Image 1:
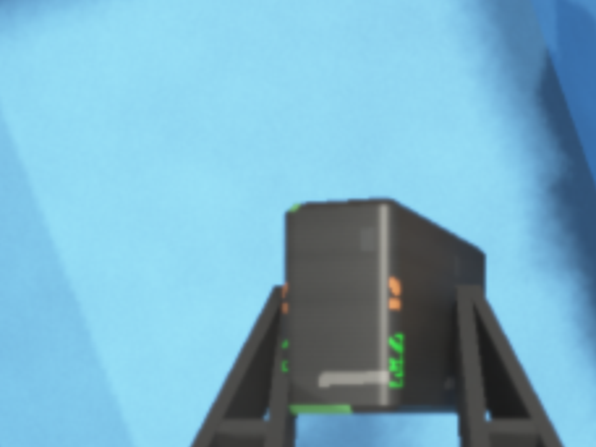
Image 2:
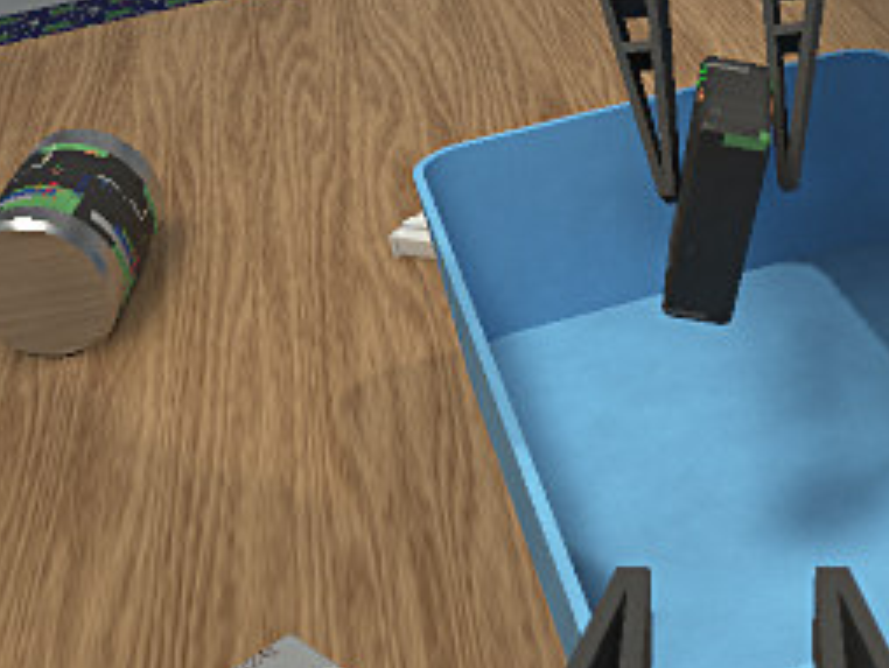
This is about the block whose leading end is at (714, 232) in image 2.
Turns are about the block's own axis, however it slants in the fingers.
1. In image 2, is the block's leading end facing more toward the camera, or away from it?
Toward
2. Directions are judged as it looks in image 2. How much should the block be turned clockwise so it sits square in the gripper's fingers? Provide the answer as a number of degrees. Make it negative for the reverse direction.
-19
